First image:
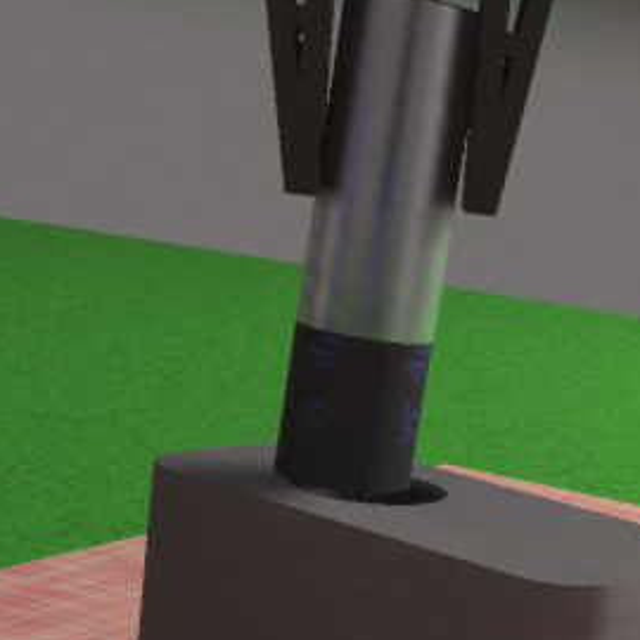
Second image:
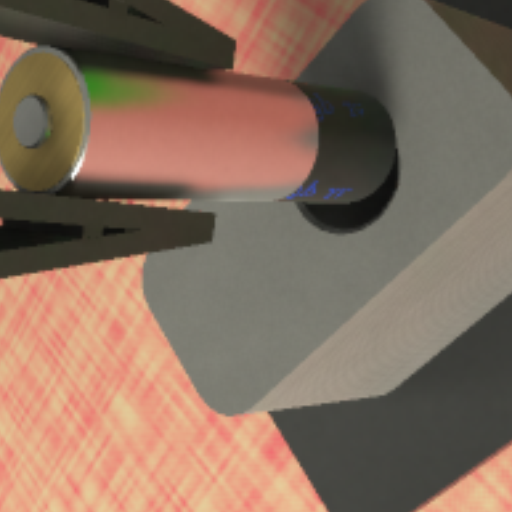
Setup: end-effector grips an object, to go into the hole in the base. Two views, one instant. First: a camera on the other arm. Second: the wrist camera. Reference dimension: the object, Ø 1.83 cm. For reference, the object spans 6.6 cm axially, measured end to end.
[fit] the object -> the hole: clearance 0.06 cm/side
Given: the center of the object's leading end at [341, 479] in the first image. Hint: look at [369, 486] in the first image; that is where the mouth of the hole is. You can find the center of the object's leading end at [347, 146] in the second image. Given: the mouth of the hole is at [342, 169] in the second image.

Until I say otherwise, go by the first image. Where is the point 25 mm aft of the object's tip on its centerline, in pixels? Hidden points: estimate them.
[369, 300]

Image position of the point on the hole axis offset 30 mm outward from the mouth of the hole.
[392, 269]

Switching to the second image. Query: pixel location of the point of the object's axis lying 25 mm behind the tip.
[249, 138]

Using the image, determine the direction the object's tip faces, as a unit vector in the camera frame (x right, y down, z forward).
[0.74, -0.03, 0.67]

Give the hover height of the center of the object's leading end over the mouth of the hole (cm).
0.05

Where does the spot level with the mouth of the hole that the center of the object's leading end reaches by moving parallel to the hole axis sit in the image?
[348, 146]

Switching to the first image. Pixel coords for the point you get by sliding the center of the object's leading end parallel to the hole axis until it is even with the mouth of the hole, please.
[341, 482]

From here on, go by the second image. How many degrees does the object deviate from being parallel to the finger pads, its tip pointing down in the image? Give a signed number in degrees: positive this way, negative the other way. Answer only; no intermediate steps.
-4

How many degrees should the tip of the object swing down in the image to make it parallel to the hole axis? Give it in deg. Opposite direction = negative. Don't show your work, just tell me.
+3

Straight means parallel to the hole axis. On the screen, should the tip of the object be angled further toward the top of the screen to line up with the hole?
No

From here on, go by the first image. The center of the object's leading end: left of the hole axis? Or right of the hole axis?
Left

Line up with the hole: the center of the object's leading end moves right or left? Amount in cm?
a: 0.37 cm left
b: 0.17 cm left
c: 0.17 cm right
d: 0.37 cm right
d
